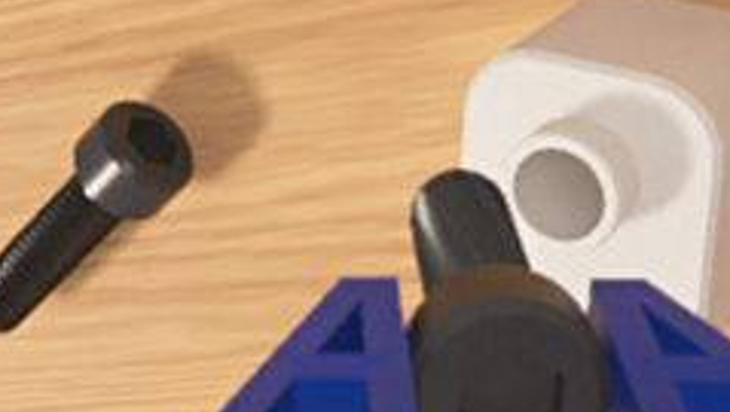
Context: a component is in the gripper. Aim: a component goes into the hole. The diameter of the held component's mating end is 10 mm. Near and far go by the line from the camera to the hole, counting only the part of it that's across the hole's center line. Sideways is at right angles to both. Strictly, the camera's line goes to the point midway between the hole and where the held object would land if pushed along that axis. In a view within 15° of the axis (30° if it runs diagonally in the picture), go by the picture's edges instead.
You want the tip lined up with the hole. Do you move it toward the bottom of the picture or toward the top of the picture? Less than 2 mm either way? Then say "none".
Down
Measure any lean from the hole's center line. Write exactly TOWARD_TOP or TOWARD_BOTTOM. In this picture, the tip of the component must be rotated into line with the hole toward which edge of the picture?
TOWARD_BOTTOM
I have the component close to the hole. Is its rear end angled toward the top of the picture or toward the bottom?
Bottom
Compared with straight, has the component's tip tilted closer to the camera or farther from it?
Farther from the camera.
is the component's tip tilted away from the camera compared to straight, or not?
yes
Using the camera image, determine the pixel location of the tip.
(459, 214)
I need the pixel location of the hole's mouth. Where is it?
(558, 195)
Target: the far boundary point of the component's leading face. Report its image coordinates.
(427, 250)
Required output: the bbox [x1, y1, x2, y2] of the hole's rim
[511, 147, 605, 242]
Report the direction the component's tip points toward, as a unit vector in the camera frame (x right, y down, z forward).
[0.00, -0.18, 0.98]
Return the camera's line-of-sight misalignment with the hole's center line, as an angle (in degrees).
31 deg
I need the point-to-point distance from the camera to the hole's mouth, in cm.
20.2 cm
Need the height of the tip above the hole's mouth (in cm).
1.9 cm
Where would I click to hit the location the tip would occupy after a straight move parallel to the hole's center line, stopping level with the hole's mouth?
(537, 150)
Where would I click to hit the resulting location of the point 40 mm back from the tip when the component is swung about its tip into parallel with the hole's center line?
(243, 390)
